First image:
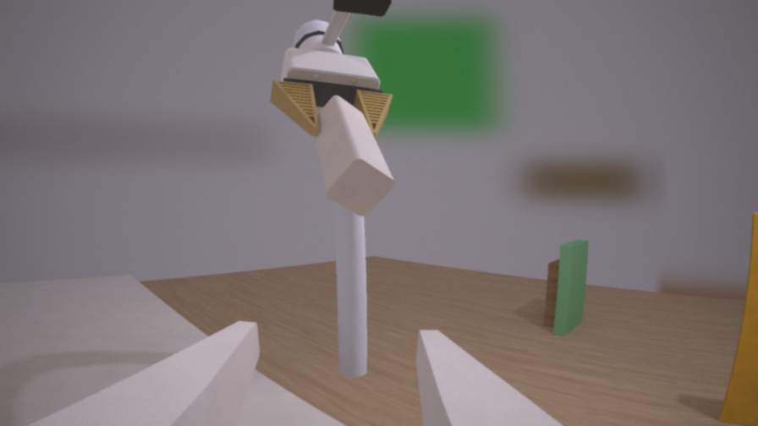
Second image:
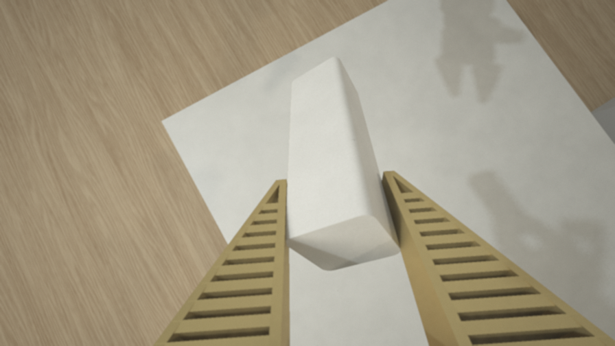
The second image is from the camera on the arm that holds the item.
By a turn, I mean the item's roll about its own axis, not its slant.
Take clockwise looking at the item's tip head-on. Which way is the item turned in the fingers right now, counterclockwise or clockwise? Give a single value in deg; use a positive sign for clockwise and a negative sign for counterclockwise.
28.1
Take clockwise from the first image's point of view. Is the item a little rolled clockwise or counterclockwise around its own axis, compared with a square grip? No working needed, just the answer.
Clockwise
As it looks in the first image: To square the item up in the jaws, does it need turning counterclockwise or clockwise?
Counterclockwise
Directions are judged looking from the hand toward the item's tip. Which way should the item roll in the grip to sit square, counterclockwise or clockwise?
Clockwise
